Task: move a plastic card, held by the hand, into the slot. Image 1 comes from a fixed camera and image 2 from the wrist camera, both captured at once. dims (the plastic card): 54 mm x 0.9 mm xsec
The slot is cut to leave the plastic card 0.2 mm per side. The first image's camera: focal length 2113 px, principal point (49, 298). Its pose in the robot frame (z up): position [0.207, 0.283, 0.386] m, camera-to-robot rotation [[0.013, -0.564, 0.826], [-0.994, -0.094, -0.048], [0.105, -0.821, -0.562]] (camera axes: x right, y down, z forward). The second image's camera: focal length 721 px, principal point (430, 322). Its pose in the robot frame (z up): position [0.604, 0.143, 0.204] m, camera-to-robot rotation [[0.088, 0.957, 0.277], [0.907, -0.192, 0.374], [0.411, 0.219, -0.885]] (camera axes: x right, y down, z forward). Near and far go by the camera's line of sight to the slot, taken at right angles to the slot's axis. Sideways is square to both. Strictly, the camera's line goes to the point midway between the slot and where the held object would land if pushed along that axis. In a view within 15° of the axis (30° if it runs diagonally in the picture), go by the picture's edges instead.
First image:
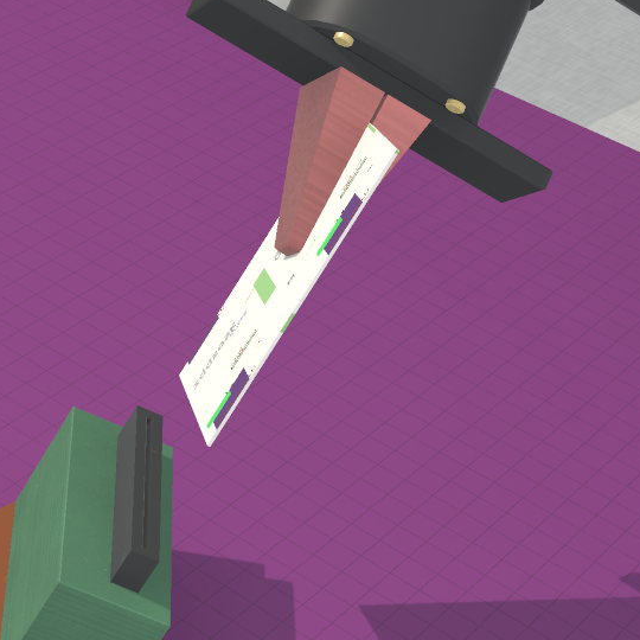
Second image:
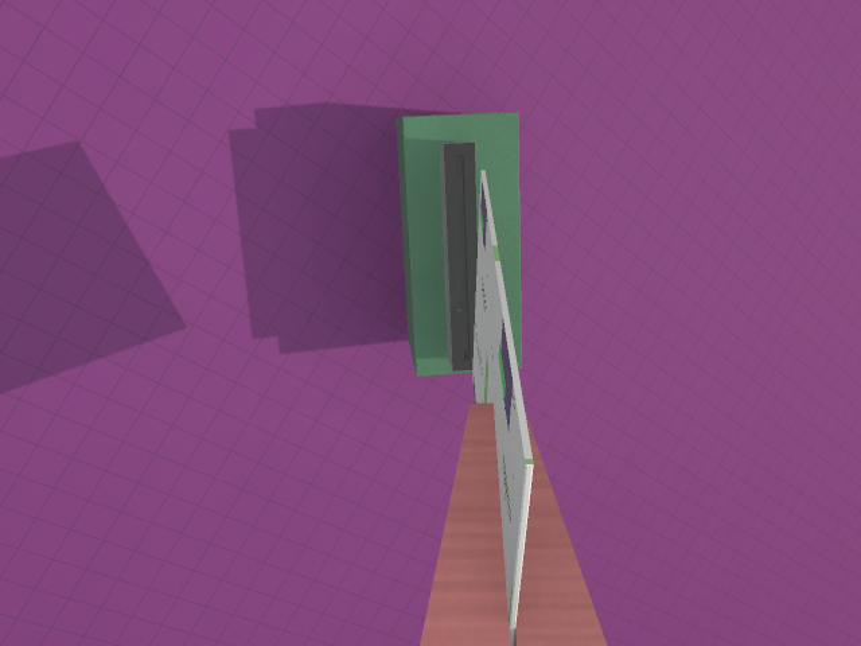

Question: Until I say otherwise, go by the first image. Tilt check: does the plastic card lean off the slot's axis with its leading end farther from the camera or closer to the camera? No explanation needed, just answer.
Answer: Closer
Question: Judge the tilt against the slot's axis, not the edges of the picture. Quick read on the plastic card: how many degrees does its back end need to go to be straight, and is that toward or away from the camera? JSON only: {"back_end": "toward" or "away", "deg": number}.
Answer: {"back_end": "toward", "deg": 19.7}
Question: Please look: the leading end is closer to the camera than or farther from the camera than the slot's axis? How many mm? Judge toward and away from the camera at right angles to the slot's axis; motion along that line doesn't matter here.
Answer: 0.0 mm
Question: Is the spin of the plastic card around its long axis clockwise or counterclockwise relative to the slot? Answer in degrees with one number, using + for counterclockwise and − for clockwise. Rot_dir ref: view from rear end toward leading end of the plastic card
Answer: -1.8
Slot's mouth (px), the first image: (147, 480)
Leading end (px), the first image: (193, 409)
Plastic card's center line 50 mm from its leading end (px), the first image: (296, 247)
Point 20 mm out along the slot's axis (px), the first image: (182, 426)
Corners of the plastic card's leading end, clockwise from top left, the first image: (179, 377), (182, 378), (209, 445), (205, 443)
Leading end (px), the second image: (478, 281)
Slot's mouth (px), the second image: (463, 261)
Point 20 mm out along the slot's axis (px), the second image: (474, 275)
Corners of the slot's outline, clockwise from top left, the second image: (457, 161), (462, 160), (468, 354), (464, 355)
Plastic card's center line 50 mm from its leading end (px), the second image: (494, 427)
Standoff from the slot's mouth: 26.2 mm
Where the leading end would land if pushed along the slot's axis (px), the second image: (463, 261)
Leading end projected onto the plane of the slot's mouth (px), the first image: (147, 480)
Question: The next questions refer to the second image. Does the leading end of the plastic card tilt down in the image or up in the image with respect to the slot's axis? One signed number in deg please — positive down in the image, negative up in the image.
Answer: -19.0
